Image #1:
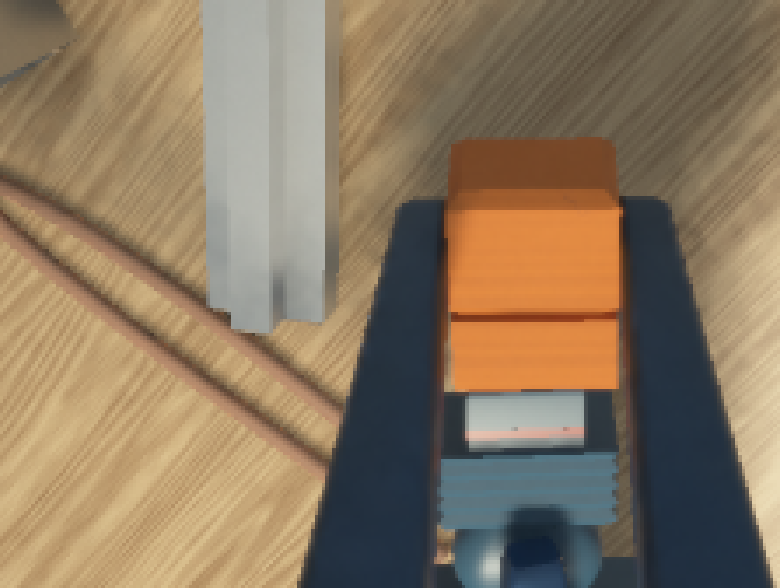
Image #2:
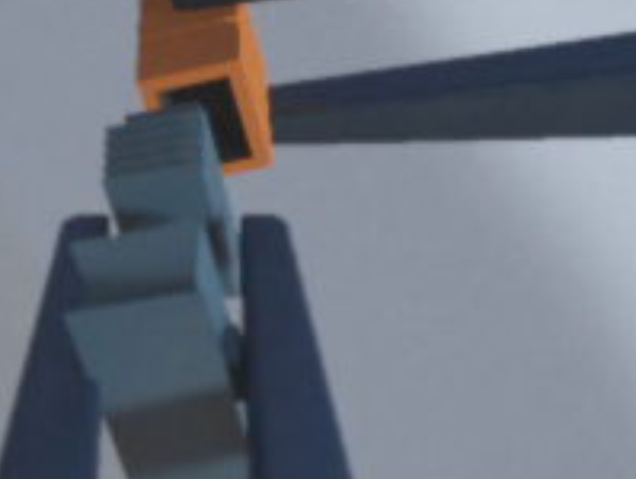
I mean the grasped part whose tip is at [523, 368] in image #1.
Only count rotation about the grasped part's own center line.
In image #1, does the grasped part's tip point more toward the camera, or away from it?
Toward
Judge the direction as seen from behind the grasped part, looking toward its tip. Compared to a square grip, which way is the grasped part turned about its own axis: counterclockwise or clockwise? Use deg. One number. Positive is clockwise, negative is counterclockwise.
-13
